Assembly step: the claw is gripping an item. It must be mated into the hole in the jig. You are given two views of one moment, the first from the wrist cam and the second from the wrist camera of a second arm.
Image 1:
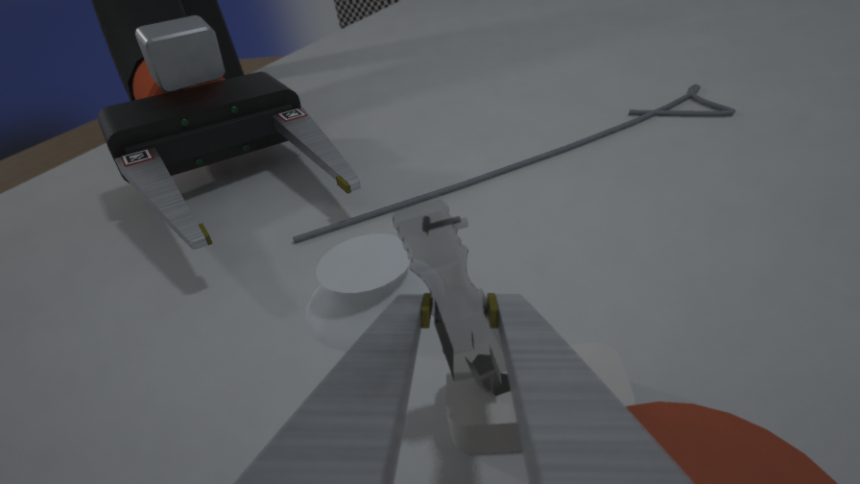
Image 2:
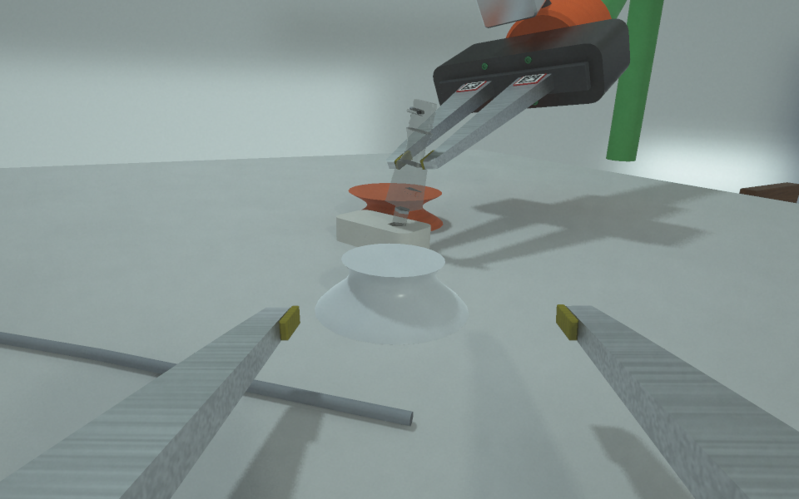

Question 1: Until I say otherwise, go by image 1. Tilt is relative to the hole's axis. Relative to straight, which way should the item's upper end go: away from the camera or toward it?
Its upper end should go away from the camera.
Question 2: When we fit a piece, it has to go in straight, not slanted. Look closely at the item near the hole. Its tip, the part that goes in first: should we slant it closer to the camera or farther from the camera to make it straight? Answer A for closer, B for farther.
A
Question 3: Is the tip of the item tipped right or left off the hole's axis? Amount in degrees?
right, 10.1 deg
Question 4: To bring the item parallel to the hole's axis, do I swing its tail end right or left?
right
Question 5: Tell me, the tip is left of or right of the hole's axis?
left
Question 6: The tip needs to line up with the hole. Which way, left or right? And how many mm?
right, 3 mm
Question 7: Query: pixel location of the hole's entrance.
[499, 383]
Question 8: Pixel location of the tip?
[490, 381]
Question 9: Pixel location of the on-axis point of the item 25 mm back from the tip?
[469, 332]
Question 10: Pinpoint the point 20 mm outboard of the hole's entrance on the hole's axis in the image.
[494, 340]
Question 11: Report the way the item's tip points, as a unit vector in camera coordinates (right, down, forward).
[0.32, 0.76, 0.56]
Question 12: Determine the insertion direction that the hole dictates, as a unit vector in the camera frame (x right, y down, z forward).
[0.15, 0.82, 0.55]
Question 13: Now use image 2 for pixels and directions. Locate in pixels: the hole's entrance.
[396, 224]
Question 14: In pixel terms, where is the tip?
[399, 223]
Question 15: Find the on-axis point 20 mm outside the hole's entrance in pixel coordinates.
[397, 191]
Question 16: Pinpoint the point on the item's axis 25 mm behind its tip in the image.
[408, 183]
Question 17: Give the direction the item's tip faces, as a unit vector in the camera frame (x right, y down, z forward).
[-0.19, 0.91, 0.38]
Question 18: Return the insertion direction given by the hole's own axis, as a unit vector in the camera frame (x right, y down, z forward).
[-0.03, 0.95, 0.31]
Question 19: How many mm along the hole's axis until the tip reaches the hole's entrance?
1 mm
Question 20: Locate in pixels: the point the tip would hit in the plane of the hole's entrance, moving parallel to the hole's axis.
[399, 225]
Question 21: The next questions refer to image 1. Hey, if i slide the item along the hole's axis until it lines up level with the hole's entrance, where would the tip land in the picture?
[490, 383]
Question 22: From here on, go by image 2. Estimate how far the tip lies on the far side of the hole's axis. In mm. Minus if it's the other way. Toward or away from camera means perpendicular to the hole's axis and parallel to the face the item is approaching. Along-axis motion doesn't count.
-2
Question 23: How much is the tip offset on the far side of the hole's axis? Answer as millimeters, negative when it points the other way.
-2
